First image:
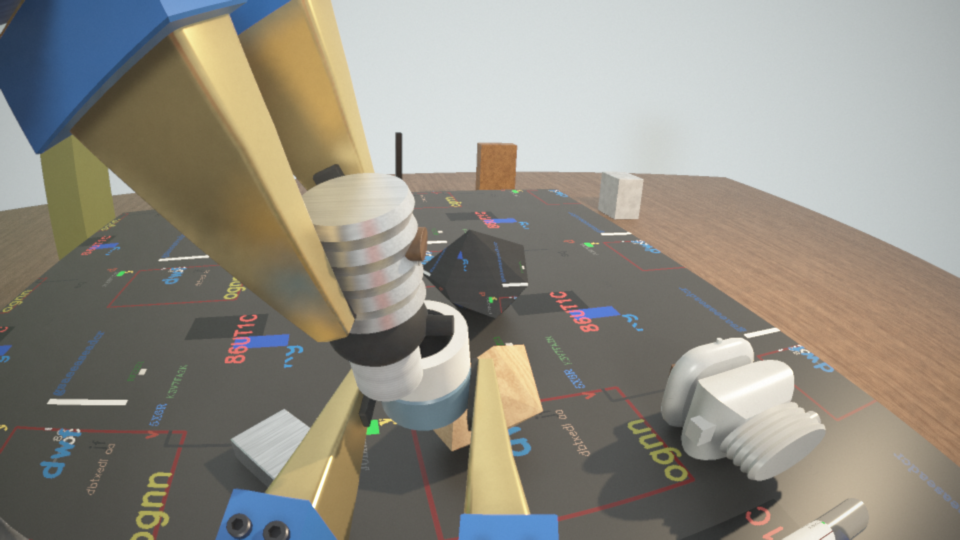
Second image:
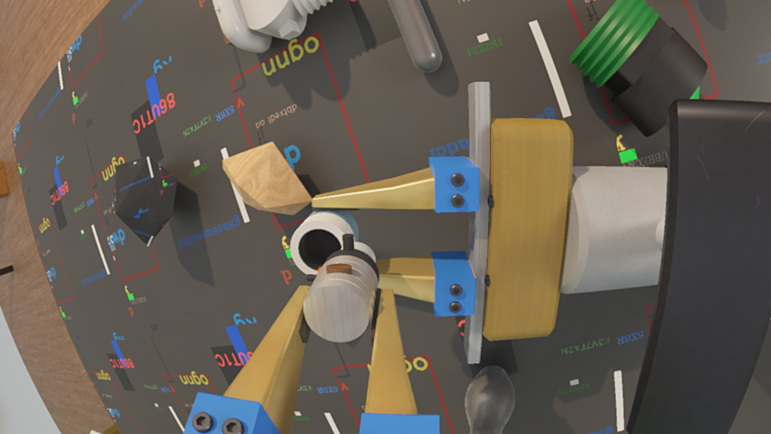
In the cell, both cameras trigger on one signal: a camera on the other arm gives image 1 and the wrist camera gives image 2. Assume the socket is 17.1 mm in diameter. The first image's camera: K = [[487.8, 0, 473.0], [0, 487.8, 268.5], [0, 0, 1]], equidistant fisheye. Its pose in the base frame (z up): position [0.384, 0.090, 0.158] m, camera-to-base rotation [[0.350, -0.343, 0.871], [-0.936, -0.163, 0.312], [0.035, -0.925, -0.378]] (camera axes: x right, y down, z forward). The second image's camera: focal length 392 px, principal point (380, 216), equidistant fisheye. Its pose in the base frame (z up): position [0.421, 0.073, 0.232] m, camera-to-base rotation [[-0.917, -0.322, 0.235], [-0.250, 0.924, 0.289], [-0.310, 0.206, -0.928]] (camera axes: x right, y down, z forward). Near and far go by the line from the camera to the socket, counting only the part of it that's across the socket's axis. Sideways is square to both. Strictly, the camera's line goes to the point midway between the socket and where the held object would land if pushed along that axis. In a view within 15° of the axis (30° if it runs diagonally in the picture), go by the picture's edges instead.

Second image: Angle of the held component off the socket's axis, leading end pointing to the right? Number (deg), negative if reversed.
0

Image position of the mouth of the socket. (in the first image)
(415, 332)

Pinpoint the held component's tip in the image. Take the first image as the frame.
(389, 376)

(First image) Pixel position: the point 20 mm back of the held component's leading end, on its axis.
(373, 306)

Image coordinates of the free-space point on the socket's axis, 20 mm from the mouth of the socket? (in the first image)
(404, 263)

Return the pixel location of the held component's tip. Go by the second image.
(356, 259)

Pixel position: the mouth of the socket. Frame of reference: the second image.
(320, 250)

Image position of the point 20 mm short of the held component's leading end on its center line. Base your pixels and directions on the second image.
(348, 280)

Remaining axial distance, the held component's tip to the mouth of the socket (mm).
0.2 mm

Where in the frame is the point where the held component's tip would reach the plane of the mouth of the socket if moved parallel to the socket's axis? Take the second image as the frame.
(356, 259)

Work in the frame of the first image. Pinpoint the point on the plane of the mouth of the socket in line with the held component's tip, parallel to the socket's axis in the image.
(389, 377)

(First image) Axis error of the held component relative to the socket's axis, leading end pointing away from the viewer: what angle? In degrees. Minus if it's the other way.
0

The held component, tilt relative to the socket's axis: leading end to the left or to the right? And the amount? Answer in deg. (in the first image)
0°
